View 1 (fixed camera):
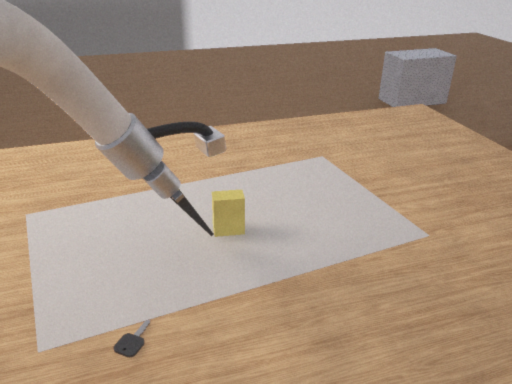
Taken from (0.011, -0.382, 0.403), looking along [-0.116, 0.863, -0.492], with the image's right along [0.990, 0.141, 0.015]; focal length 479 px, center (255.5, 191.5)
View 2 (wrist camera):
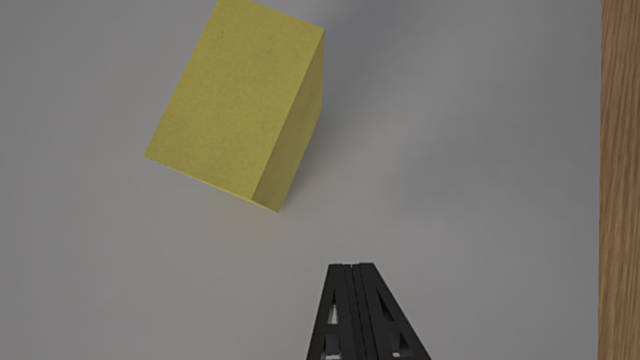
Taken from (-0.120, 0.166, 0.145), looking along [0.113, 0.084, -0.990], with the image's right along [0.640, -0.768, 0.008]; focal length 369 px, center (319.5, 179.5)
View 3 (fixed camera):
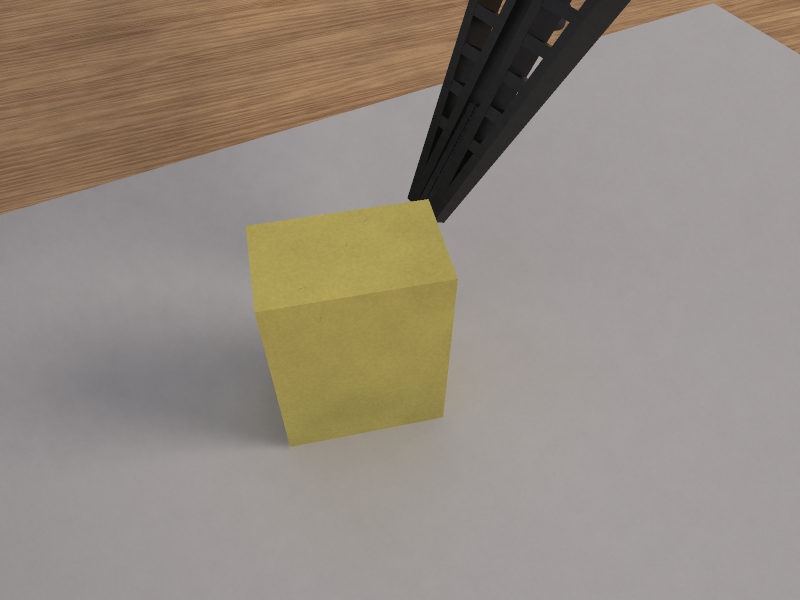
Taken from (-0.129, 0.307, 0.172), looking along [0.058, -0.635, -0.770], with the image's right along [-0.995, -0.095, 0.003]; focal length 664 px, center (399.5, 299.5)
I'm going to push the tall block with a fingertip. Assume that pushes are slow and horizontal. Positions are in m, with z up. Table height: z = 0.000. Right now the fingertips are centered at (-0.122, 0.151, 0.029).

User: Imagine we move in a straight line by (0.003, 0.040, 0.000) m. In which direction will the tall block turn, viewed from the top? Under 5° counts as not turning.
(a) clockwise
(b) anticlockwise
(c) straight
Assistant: a

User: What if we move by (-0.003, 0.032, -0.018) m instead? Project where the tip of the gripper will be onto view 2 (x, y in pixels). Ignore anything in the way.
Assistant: (273, 214)

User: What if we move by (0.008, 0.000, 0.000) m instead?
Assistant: (367, 248)

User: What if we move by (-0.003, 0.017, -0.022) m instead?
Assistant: (305, 241)
